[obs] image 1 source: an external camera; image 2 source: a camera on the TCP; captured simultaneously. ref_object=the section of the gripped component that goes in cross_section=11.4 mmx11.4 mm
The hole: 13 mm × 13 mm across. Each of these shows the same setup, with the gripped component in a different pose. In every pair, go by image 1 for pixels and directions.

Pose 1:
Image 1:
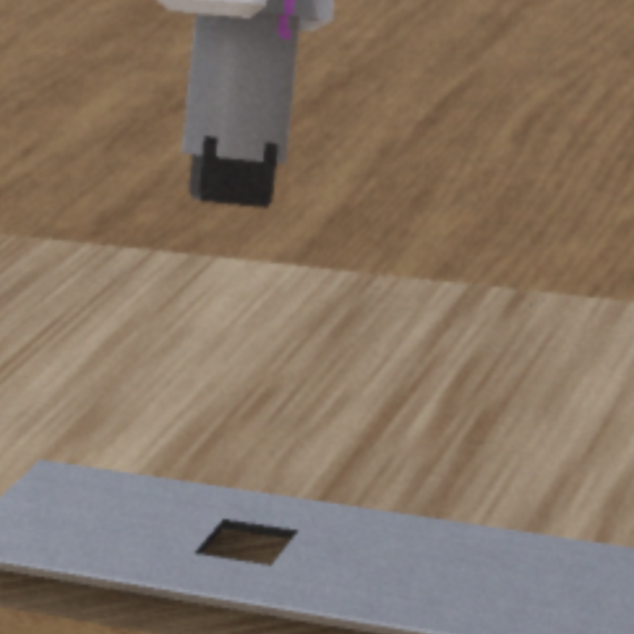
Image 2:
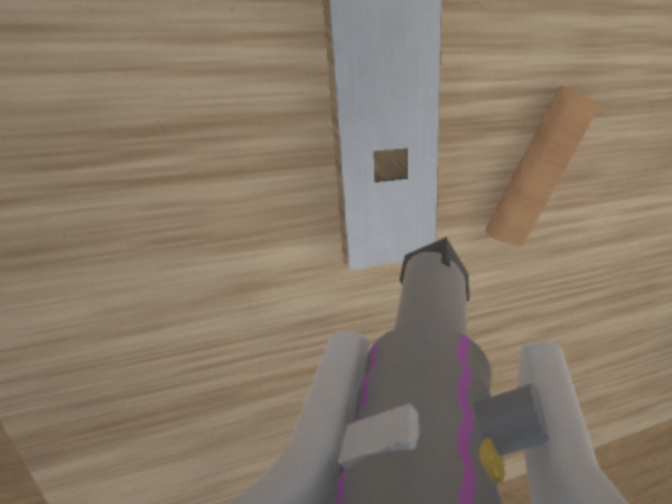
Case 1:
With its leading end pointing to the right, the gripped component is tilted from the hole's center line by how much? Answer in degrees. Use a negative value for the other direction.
-8

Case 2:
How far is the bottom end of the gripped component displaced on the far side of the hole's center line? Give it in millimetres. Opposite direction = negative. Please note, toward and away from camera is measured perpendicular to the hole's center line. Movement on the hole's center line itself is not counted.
-1

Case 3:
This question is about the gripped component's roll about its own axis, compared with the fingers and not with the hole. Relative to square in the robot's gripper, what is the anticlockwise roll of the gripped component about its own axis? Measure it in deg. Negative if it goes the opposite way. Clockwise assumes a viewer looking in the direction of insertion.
29

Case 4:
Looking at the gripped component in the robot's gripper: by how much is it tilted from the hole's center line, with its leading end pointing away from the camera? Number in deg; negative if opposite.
-17
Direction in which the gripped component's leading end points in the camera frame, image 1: [-0.10, 0.99, -0.08]

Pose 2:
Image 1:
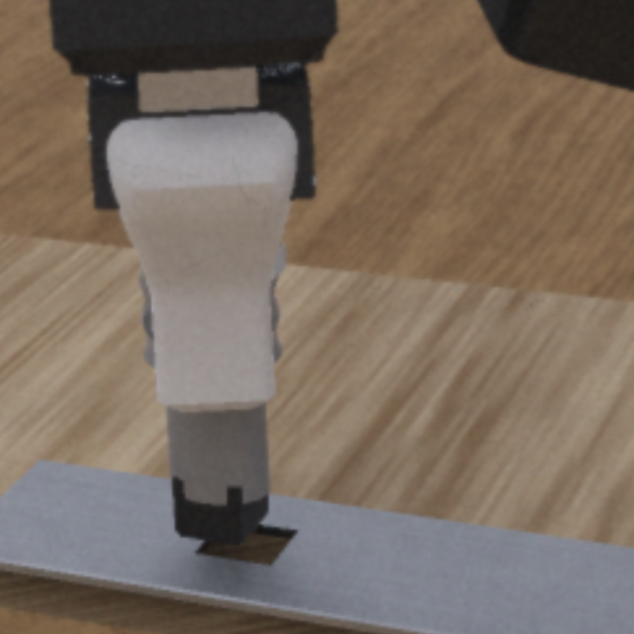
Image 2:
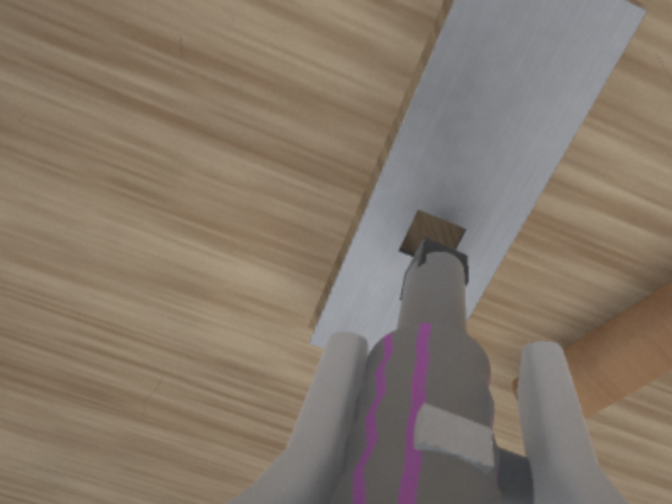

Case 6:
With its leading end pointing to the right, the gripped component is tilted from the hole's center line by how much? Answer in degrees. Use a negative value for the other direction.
1

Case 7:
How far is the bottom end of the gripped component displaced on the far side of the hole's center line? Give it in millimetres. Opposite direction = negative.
-1

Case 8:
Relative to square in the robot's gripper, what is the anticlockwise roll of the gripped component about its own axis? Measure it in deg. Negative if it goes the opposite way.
-24

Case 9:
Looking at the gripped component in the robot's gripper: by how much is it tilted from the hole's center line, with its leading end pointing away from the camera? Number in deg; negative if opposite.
0
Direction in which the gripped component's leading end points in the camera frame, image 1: [0.07, 0.98, 0.20]

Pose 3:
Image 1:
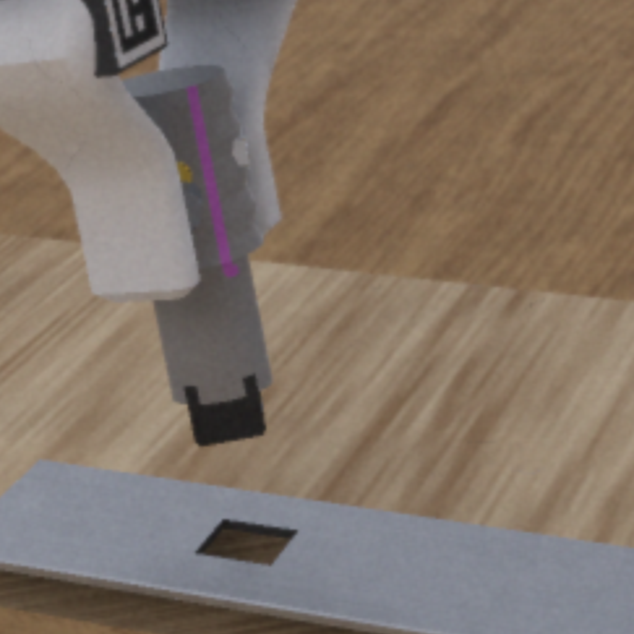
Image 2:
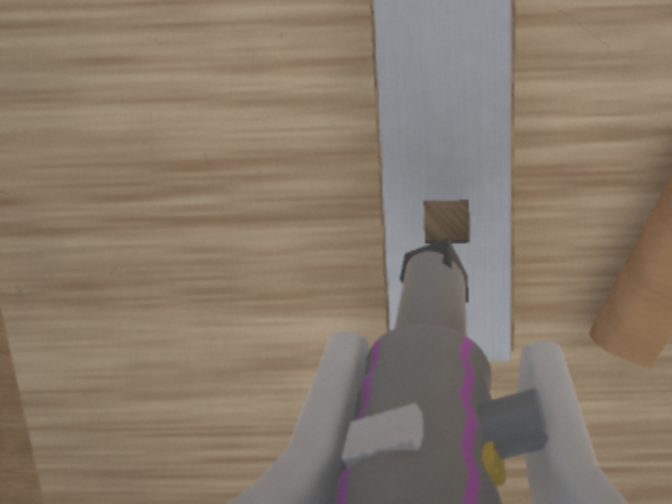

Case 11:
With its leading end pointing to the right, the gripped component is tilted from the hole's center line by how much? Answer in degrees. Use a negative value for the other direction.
9

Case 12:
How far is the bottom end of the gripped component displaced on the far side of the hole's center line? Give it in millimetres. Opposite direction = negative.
4

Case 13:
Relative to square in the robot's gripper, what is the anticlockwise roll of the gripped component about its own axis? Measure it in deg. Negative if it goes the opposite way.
26

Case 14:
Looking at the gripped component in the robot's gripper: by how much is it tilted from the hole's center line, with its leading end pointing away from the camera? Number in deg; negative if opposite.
-6
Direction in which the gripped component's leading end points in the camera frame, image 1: [0.20, 0.98, 0.10]

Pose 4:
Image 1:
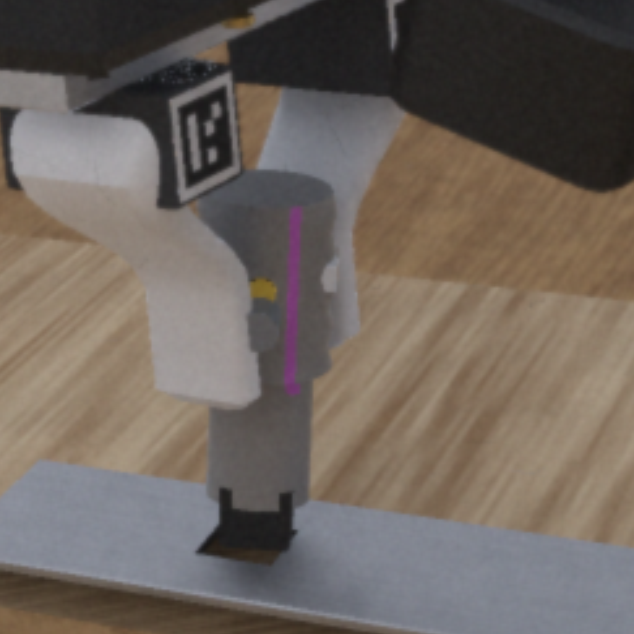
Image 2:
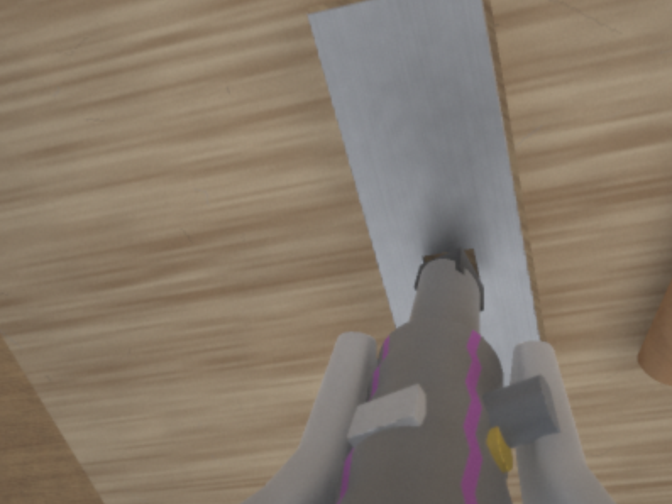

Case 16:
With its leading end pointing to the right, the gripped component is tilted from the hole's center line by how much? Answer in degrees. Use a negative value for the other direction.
-4

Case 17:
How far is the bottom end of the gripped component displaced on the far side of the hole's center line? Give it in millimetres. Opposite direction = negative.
-1

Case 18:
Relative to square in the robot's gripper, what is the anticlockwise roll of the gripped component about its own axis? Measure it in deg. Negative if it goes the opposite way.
30

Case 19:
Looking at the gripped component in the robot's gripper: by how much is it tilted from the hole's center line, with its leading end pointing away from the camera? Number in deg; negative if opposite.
-1
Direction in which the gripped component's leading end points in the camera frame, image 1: [-0.02, 0.98, 0.20]
